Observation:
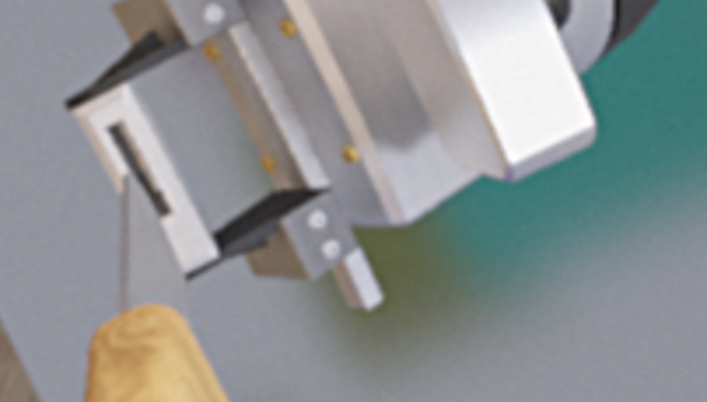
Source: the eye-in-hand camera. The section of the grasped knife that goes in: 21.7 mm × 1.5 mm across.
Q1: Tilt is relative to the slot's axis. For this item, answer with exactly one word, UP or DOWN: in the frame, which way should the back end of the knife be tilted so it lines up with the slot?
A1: UP

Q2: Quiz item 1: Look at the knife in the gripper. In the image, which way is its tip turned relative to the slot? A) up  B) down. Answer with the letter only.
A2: A

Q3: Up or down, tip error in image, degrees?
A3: Up 7°

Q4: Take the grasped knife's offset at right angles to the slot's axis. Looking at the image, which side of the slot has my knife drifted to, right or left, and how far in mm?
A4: Right, 2.6 mm

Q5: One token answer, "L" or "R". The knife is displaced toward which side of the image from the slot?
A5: R
